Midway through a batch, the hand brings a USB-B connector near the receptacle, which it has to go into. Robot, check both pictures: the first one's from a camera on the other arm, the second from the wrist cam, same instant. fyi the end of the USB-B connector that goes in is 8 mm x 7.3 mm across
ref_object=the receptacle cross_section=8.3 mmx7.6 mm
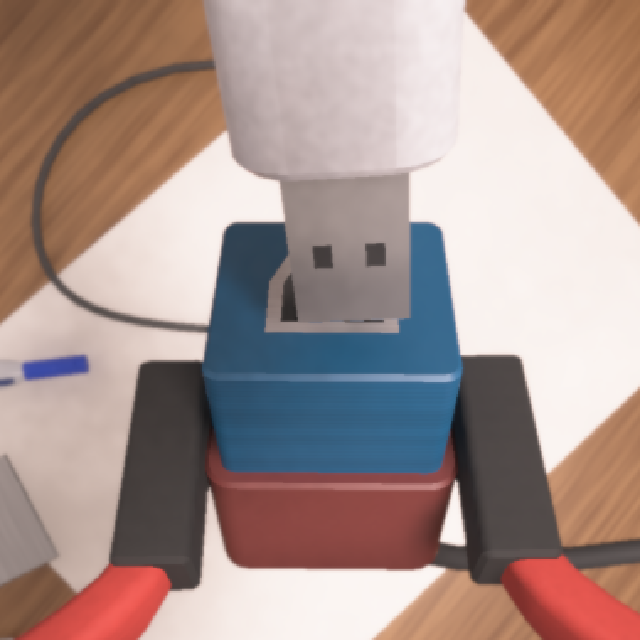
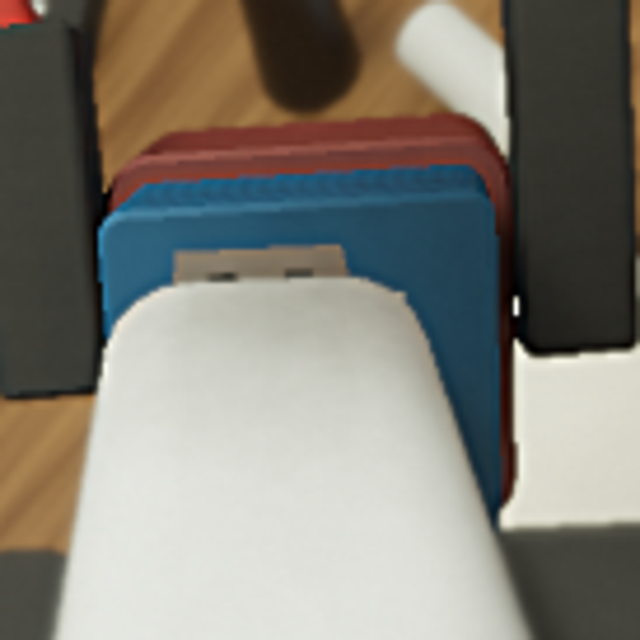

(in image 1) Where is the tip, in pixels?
(354, 292)
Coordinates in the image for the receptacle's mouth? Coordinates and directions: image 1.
(332, 290)
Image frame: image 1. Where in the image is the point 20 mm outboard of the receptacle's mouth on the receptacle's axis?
(334, 49)
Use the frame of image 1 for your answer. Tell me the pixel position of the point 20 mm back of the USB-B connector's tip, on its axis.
(335, 2)
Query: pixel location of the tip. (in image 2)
(260, 321)
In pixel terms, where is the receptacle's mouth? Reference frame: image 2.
(303, 394)
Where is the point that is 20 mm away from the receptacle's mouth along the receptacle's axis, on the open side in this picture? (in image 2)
(281, 494)
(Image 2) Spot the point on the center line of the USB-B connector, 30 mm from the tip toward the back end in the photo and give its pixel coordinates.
(279, 554)
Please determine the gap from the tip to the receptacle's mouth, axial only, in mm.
3.9 mm
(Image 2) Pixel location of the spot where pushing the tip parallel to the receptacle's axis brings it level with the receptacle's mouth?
(265, 308)
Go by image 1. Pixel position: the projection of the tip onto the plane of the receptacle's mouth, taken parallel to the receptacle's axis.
(353, 328)
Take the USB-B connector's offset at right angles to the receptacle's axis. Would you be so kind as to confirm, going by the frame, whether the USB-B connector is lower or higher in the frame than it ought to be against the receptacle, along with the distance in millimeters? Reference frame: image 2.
Higher, 4.4 mm
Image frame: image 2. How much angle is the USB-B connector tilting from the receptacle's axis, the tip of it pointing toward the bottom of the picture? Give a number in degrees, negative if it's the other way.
-6
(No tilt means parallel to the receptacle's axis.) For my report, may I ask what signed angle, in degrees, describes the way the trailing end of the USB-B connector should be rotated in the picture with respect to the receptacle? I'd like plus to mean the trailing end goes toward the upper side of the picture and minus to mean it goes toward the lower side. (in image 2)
+6°
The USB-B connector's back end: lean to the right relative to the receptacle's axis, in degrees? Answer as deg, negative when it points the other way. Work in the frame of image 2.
5
